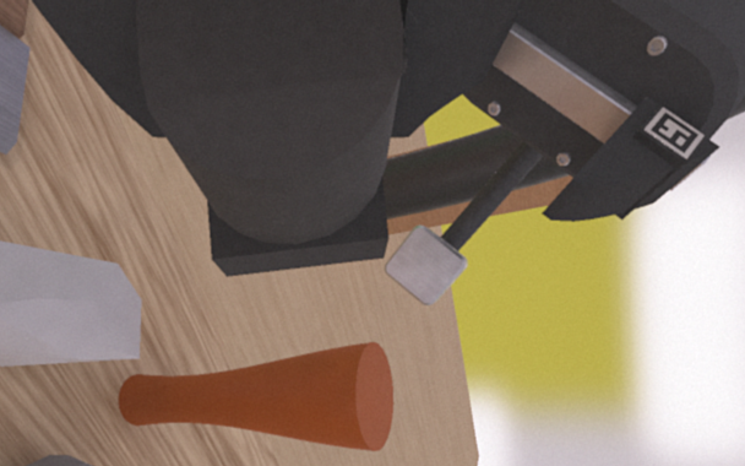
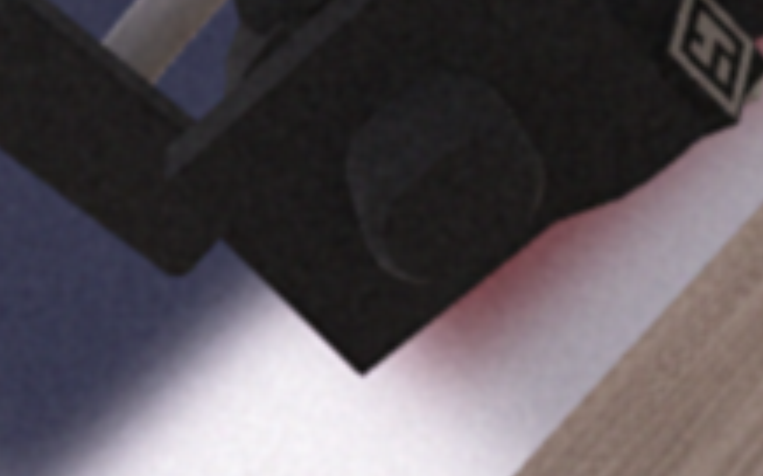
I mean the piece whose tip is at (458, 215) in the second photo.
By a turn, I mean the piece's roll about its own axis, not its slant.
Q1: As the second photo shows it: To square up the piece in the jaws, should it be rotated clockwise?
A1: no
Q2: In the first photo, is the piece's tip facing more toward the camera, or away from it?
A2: away
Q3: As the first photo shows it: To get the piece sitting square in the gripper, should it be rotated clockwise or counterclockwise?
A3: clockwise
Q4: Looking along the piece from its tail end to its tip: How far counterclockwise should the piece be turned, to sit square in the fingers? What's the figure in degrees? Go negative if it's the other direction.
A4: -5
